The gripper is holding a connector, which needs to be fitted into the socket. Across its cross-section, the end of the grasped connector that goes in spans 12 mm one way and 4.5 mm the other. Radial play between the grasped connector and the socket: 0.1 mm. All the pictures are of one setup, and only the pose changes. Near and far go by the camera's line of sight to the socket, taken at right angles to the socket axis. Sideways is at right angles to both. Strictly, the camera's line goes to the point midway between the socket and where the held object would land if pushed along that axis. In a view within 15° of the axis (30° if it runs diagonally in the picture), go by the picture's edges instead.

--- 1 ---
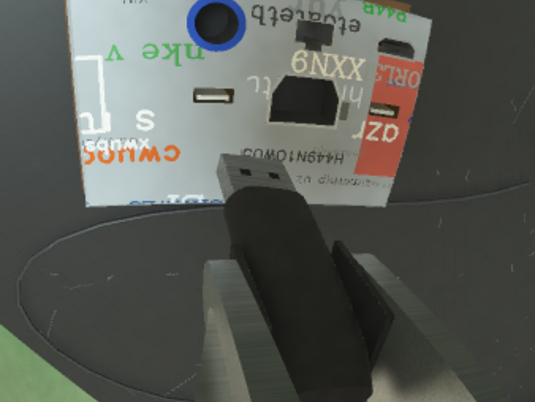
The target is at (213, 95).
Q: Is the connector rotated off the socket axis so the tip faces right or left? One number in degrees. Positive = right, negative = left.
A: 4

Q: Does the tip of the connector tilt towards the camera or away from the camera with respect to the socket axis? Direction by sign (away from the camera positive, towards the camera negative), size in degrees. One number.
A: -6

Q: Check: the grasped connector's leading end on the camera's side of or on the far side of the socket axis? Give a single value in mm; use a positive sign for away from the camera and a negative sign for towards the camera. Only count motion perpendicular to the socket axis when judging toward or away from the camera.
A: -4.1

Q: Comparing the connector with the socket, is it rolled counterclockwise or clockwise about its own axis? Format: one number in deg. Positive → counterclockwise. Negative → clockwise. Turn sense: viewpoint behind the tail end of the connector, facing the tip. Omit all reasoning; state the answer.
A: -7

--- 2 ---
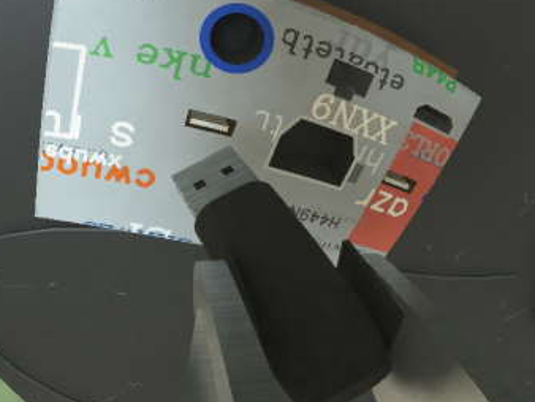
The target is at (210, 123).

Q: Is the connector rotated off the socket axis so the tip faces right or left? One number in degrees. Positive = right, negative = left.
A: -16

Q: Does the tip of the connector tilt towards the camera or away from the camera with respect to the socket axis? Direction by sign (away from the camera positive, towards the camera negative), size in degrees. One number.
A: -10

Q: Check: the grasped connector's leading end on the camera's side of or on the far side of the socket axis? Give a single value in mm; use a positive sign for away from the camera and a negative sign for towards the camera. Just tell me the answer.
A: -5.1

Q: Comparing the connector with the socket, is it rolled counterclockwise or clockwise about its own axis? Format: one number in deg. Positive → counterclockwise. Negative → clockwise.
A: 36

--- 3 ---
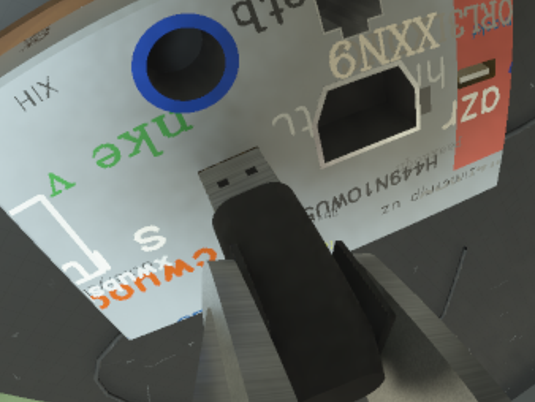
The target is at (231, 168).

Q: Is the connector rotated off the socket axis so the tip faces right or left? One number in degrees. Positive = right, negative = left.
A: 0

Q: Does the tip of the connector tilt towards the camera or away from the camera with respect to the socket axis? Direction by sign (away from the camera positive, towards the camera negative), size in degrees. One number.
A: 0

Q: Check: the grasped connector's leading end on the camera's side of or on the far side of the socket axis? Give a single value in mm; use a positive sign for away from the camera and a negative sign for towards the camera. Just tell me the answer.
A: -0.1

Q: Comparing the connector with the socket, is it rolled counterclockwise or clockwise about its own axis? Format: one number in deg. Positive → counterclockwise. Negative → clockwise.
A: 0

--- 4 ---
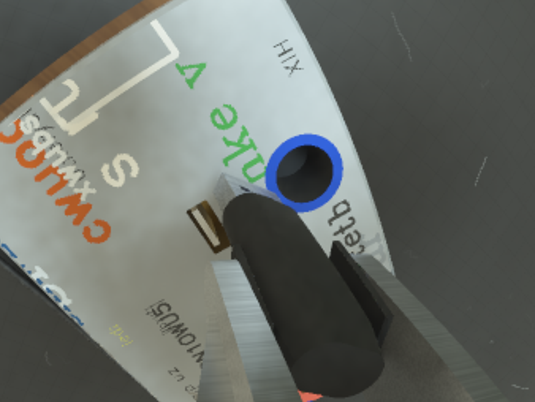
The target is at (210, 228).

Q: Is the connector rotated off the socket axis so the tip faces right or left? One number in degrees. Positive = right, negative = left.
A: 0

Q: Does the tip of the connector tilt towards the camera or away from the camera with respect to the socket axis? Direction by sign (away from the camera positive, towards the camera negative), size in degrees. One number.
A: 0

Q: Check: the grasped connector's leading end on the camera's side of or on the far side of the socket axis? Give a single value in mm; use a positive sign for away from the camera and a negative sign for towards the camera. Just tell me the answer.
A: -4.8

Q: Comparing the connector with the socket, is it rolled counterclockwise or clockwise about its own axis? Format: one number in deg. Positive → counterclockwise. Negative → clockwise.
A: 36

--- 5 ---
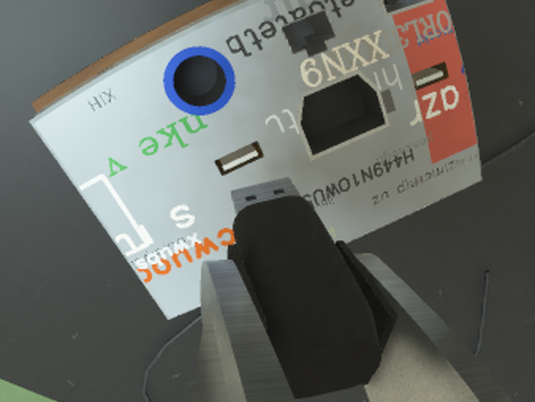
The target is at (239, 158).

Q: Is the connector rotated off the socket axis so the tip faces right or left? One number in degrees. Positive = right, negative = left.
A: 3

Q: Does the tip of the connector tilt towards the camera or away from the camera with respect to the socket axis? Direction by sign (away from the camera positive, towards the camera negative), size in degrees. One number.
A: 2

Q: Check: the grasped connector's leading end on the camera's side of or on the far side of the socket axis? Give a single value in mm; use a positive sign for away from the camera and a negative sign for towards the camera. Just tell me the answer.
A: -2.1

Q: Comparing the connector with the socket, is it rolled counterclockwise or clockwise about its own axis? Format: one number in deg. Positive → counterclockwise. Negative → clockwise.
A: -11

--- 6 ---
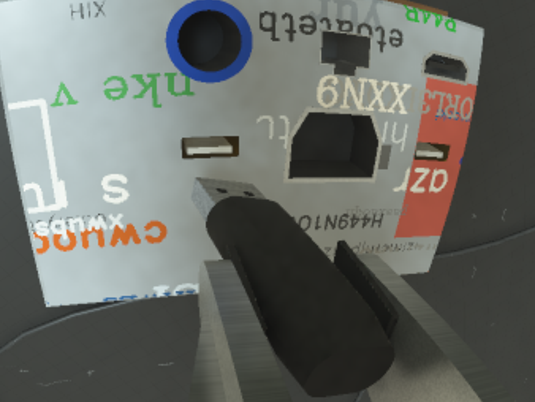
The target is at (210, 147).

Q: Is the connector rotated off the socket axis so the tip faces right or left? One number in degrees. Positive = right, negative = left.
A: -4

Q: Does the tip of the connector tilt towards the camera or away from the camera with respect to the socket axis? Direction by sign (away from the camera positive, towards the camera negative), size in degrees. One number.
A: -4

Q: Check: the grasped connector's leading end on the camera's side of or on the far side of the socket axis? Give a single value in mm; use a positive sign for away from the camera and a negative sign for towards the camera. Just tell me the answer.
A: 4.3

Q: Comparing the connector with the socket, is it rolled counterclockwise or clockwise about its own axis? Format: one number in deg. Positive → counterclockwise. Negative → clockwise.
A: -12

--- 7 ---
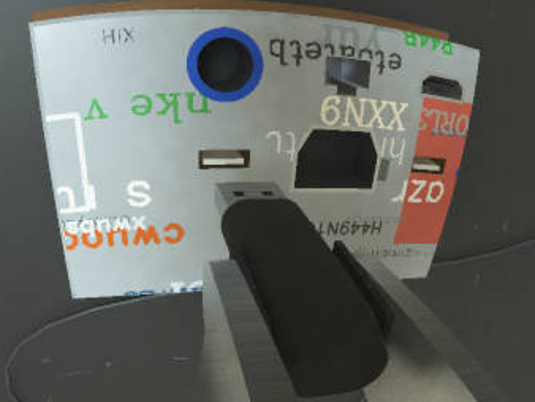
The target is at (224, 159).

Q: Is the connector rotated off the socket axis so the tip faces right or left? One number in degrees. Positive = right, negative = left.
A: 0

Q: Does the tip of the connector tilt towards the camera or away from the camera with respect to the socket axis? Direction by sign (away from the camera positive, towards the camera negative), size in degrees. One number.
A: 0

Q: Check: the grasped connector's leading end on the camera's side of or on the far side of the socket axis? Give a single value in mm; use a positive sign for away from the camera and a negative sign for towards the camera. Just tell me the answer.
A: 0.0

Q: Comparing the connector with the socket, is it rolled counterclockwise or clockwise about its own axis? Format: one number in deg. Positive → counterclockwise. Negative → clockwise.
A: 0

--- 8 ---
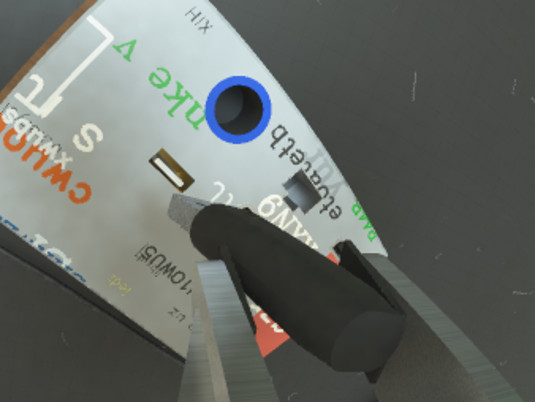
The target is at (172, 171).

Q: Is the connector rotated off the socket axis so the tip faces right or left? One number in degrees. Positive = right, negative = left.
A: -12

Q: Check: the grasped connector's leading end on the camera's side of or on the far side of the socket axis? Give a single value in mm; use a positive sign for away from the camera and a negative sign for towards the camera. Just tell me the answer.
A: 0.0

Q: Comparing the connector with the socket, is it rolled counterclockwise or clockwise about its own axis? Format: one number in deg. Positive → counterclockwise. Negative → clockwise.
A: 28
